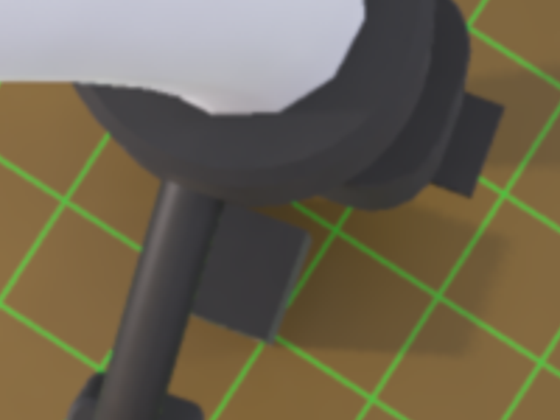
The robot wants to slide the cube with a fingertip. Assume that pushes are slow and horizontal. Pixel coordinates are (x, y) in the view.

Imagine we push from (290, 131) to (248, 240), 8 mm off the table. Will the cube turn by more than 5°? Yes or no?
No
